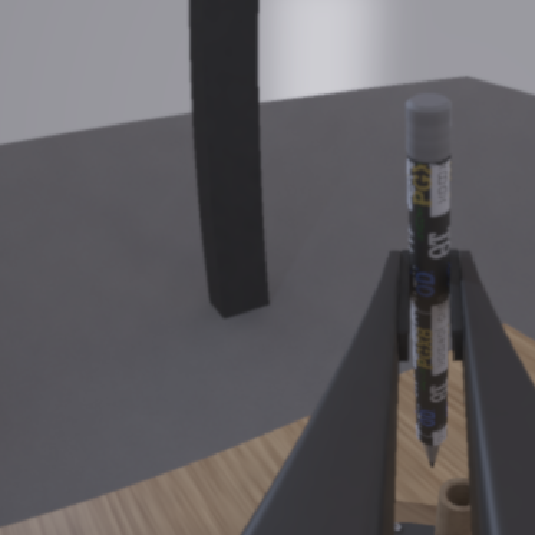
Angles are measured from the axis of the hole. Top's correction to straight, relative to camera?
9° away from the camera.

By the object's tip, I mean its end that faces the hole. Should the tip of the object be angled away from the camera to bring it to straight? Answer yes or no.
no

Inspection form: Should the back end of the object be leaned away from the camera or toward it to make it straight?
The back end should be leaned 9° away from the camera.

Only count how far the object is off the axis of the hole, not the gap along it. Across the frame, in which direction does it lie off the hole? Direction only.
left

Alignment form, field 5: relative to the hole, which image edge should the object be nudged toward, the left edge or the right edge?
Right edge

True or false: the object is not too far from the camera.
False

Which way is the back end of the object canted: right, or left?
It's canted left.

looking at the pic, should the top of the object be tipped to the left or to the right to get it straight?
right

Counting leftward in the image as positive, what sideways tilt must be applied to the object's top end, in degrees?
-3°
